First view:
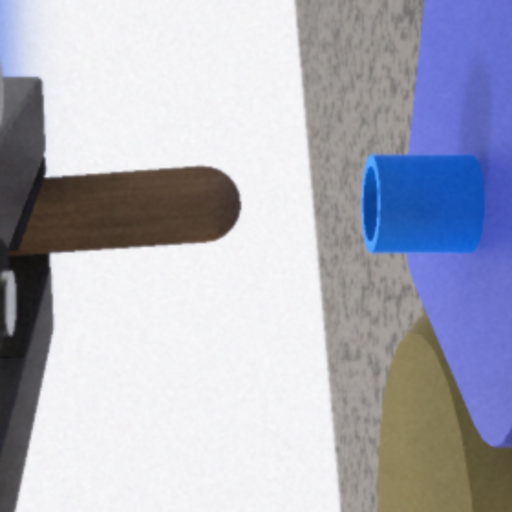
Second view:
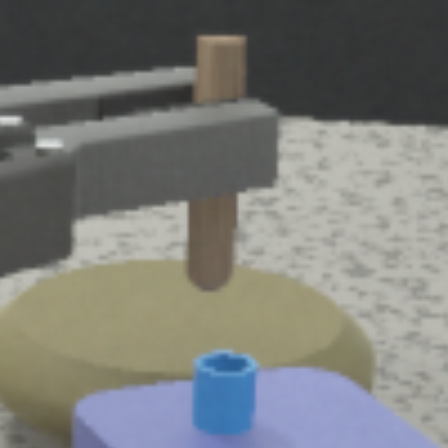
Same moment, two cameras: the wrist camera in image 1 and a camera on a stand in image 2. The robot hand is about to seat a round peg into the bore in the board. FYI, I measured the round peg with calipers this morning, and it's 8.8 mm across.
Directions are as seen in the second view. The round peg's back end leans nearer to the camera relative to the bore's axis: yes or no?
No
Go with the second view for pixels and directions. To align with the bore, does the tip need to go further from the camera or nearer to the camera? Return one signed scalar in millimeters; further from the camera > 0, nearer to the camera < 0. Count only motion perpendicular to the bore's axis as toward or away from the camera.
5
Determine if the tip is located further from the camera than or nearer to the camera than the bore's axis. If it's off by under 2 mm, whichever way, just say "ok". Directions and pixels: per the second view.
Nearer
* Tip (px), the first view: (240, 201)
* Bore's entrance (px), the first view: (370, 203)
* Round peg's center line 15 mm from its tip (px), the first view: (110, 211)
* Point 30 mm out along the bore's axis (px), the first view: (119, 203)
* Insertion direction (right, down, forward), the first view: [1.00, 0.00, 0.00]
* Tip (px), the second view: (208, 290)
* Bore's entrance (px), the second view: (225, 363)
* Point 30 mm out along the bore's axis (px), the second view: (234, 207)
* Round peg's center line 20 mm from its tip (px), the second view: (214, 180)
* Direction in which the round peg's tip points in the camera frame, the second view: [-0.02, 0.92, 0.39]
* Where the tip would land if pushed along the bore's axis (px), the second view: (204, 372)
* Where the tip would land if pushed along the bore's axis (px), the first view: (381, 201)
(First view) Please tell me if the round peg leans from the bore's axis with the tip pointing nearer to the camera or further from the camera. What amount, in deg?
5.3 deg nearer
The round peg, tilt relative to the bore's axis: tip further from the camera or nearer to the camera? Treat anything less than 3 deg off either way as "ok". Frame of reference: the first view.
Nearer
